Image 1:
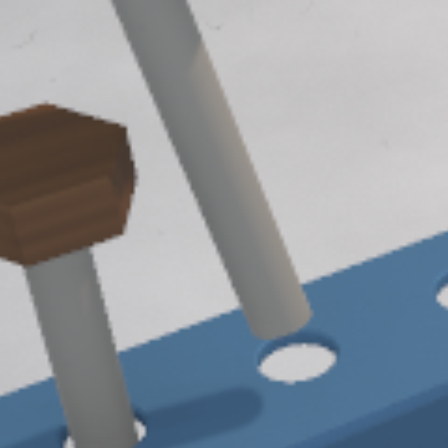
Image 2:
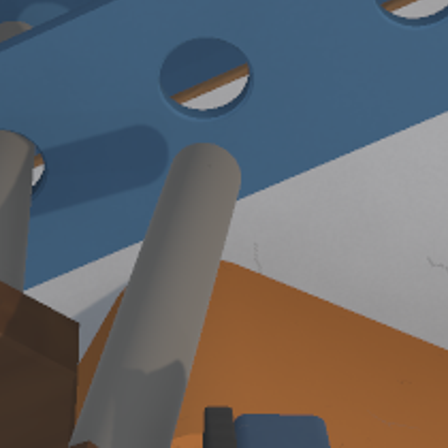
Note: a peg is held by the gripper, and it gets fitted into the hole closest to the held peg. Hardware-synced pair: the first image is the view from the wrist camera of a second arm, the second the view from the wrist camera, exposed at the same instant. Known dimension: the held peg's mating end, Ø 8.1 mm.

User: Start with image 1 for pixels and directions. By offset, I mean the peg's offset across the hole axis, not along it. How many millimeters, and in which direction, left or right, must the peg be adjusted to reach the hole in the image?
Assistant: 1 mm, right

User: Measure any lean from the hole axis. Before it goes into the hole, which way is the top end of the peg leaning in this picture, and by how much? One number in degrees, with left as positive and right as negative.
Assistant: 11°

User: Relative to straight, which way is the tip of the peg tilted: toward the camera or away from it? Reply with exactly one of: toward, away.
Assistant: toward

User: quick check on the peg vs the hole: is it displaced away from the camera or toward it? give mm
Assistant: toward the camera, 6 mm

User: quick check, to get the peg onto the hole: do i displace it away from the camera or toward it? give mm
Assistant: away from the camera, 6 mm
